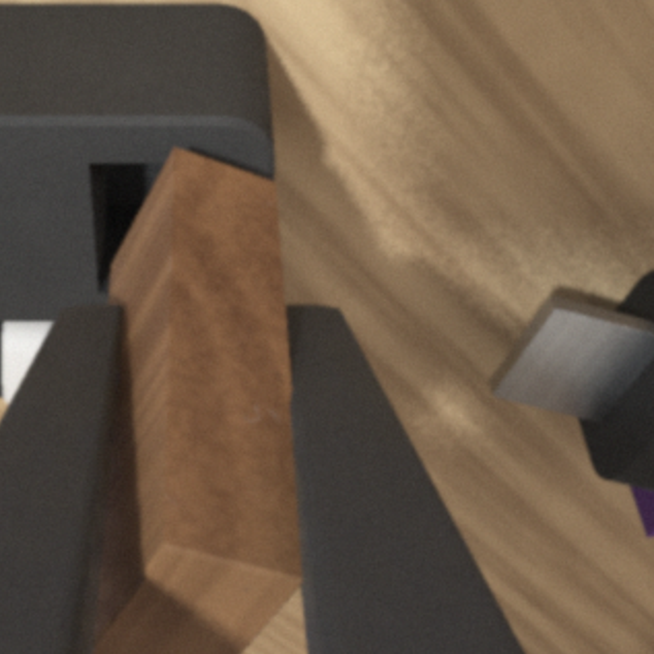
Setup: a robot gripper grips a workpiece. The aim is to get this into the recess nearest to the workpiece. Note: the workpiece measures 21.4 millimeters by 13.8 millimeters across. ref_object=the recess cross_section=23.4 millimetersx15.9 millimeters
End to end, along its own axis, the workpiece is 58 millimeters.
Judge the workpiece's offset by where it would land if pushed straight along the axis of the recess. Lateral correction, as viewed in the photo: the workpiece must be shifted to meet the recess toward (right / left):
Left
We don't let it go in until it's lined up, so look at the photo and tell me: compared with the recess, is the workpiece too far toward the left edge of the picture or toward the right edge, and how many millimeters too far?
Toward the right edge, 5.1 mm
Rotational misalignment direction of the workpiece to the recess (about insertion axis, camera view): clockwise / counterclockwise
clockwise
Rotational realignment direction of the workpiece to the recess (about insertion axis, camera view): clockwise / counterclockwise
counterclockwise
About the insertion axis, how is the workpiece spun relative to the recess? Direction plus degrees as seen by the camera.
CW 24°
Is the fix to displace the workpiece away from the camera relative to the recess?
Yes
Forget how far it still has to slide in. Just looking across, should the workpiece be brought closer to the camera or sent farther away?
farther away
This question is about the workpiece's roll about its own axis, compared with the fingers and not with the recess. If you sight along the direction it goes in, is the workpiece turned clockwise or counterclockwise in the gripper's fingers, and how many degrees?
Clockwise, 24 degrees
